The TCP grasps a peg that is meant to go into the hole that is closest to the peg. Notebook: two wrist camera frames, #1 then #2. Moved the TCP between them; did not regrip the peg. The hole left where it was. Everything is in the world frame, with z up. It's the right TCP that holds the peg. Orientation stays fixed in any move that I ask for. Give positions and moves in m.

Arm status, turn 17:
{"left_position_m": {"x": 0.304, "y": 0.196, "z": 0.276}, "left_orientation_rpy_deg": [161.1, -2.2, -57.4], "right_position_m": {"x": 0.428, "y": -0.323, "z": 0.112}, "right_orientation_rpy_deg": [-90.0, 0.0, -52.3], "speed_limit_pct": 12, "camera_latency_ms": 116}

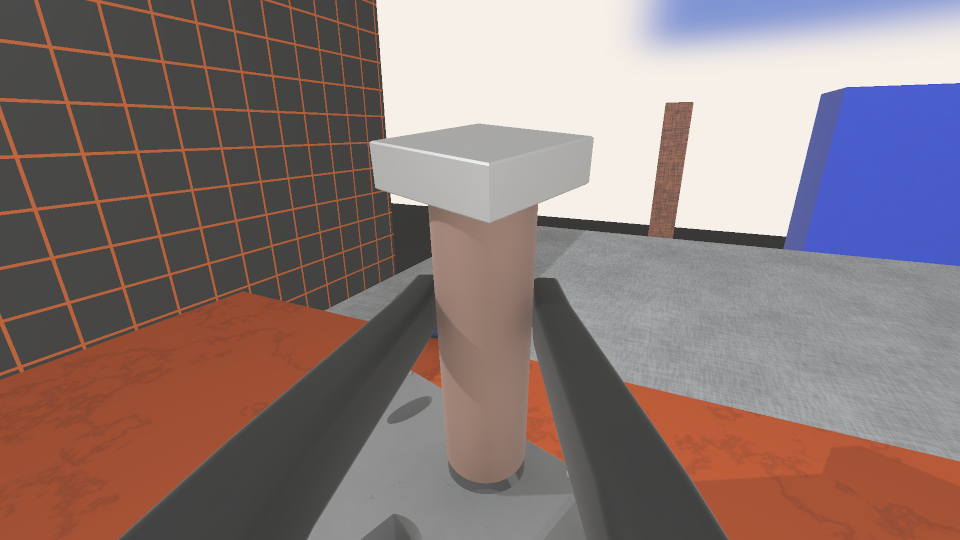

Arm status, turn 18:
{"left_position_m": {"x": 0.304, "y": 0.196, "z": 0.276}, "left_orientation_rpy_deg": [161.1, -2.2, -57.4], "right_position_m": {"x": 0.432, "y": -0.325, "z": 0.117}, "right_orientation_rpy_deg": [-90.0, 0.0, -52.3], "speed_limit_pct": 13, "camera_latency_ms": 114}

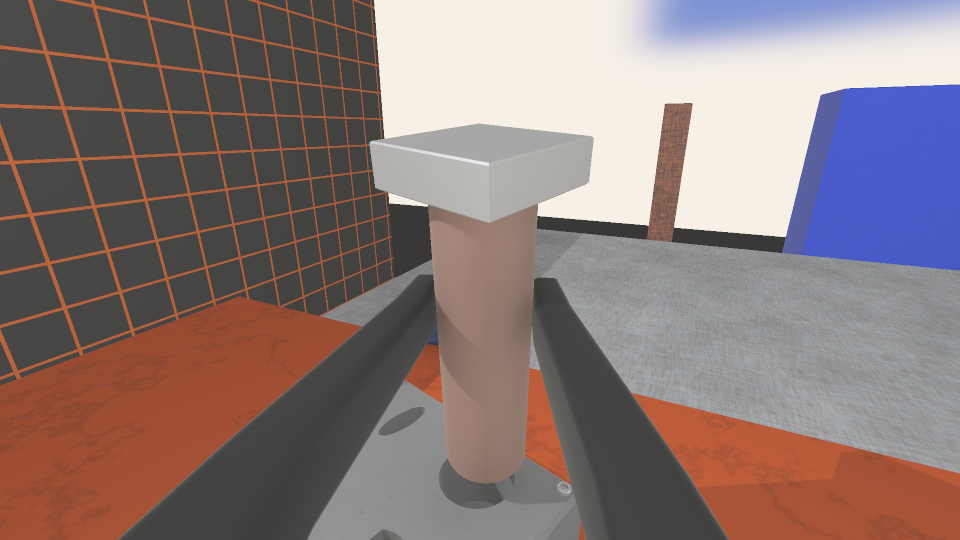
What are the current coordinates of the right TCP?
{"x": 0.432, "y": -0.325, "z": 0.117}
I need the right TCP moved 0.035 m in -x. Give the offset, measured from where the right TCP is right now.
{"x": -0.035, "y": 0.000, "z": 0.000}
